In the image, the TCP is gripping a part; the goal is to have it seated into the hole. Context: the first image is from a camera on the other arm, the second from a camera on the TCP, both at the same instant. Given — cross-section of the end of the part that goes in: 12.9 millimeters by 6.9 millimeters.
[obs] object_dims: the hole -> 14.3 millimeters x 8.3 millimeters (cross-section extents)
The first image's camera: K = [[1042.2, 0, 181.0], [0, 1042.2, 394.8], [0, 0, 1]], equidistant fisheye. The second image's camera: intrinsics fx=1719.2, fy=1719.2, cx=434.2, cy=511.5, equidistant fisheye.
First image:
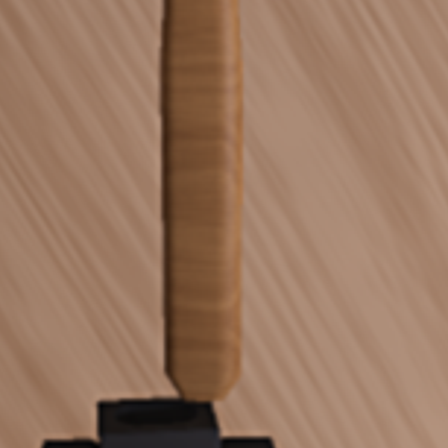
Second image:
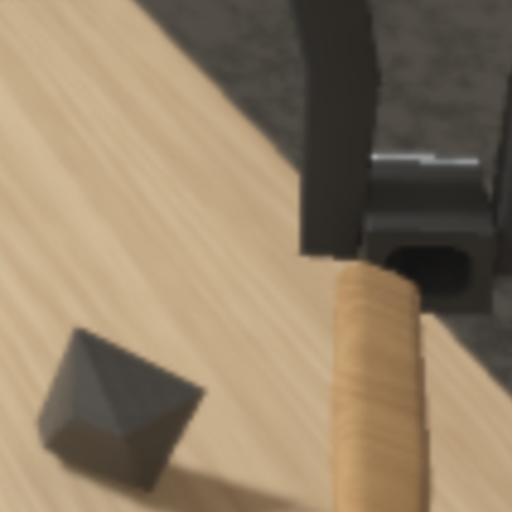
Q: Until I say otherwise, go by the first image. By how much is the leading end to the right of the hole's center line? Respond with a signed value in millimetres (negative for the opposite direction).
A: 7.7

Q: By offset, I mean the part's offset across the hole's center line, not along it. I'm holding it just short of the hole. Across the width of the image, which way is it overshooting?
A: To the right.
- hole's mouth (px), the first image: (156, 413)
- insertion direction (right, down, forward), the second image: [-0.05, -0.47, 0.88]

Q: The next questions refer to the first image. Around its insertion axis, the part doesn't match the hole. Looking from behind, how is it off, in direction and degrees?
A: Clockwise by 21°

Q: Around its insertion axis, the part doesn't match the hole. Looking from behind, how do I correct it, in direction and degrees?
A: Counter-clockwise by 21°
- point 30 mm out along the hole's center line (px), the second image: (439, 348)
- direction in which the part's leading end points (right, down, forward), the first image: [0.01, 0.94, 0.34]

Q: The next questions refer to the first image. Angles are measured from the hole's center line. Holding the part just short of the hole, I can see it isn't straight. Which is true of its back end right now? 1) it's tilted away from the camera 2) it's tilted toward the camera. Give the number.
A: 1

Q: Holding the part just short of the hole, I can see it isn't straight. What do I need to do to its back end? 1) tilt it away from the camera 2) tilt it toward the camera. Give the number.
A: 2
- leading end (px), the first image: (202, 396)
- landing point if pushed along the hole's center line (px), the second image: (377, 275)

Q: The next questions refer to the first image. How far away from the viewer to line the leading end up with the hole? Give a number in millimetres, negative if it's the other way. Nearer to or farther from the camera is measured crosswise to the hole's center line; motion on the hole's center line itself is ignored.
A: -1.6

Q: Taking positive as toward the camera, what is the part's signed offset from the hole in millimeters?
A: -1.6 mm
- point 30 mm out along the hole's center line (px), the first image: (153, 238)
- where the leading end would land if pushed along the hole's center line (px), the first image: (202, 409)
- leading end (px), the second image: (377, 281)
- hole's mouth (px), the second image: (429, 272)
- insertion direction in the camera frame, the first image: [0.01, 0.91, 0.41]
